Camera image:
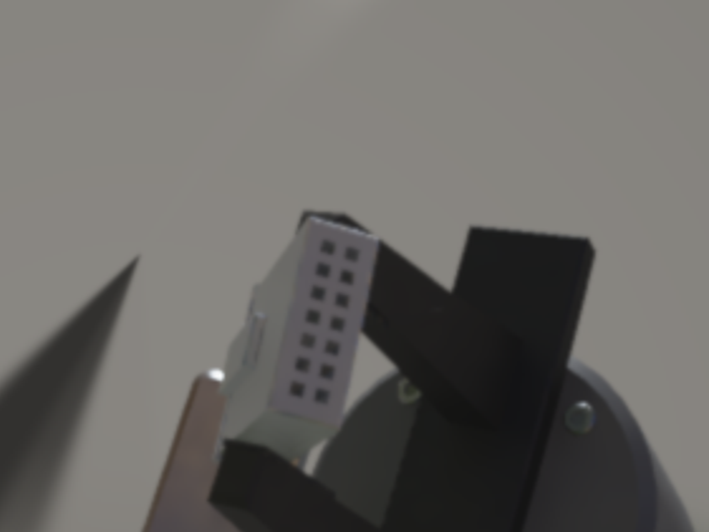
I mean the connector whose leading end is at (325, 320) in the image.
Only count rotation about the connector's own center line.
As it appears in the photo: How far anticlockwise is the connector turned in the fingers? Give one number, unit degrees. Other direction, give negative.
5
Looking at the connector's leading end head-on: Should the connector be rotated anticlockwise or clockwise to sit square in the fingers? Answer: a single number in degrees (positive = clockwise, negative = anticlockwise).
5
